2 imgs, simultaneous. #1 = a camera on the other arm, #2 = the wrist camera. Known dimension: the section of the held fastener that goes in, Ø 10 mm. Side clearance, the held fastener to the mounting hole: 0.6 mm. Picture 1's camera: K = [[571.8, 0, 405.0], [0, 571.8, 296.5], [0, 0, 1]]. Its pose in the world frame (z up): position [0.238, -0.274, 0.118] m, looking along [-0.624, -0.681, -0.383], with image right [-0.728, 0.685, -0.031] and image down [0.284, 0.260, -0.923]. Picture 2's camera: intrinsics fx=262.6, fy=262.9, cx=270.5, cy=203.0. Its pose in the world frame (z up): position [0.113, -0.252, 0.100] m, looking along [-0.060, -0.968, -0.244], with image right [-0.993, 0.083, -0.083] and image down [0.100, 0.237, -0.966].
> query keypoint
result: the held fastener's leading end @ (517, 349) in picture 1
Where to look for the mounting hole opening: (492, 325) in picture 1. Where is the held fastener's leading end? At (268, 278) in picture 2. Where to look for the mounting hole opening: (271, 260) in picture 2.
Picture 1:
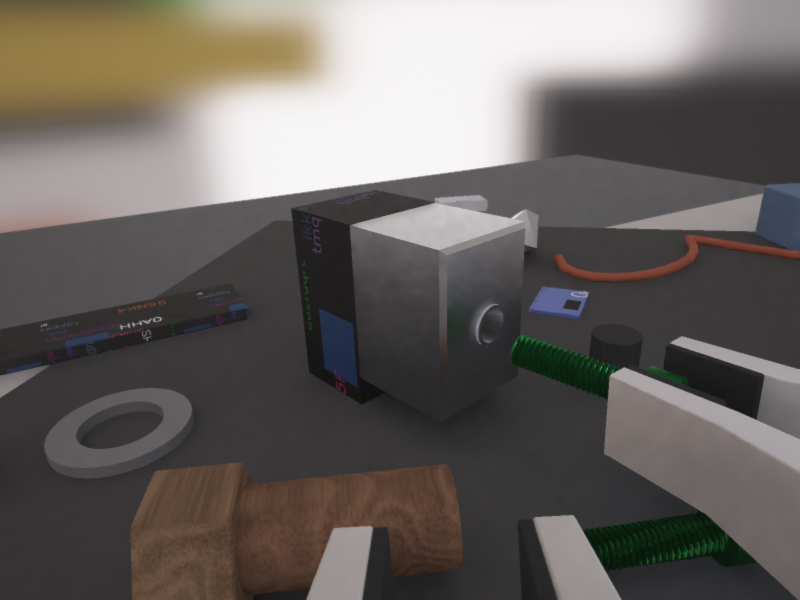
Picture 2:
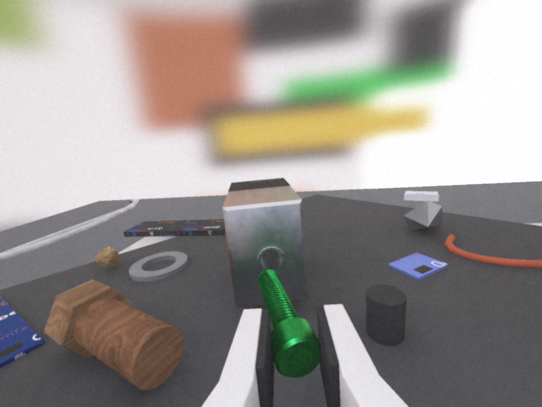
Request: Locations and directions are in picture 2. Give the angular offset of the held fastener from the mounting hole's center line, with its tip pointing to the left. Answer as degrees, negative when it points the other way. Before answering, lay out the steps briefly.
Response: Tip at (268, 278)
30 mm back along its center line: (285, 322)
If it were straight, that would be at (274, 320)
The difference has a component of 10.8 px to the right
At about 2.75 px/mm, that's 10.8 / 2.75 = 3.9 mm
Its back end leans asin(3.9 / 30) = 7° that way, so its tip points to the left
So: 7
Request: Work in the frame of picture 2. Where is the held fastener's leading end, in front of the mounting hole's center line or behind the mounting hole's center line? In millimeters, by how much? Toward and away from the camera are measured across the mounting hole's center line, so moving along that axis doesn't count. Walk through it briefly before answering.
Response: Picture 2: tip at (268, 278), mounting hole at (271, 260)
Picture 1: tip at (517, 349), mounting hole at (492, 325)
Let g be the gap along the axis, d the offset away from picture 2's camera, and s the offset to the right in picture 2
s ≈ -2.9 mm
In picture 2 it looks 7.8 mm out along the axis: 0.44 g + 0.9 d + 0.02 s = 7.8
In picture 1 it looks 9.6 mm out along the axis: 0.83 g + 0.32 d + 0.46 s = 9.6
Solving: g = 12.1 mm, d = 2.8 mm
So: 2.8 mm behind
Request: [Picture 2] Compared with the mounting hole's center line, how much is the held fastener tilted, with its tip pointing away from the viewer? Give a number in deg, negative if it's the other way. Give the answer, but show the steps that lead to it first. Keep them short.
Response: If it were straight, the held fastener would be seen about 30° from end-on
It's seen about 34° from end-on
Its back end leans 34 - 30 = 4° away from the viewer, so its tip points toward the viewer
So: -4
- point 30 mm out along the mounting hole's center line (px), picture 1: (576, 357)
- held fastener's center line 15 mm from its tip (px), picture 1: (564, 366)
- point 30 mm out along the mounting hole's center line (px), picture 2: (277, 293)
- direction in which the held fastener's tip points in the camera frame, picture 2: [-0.22, -0.27, 0.94]
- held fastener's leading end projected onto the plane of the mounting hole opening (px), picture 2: (266, 266)
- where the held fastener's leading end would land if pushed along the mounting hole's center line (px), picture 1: (486, 337)
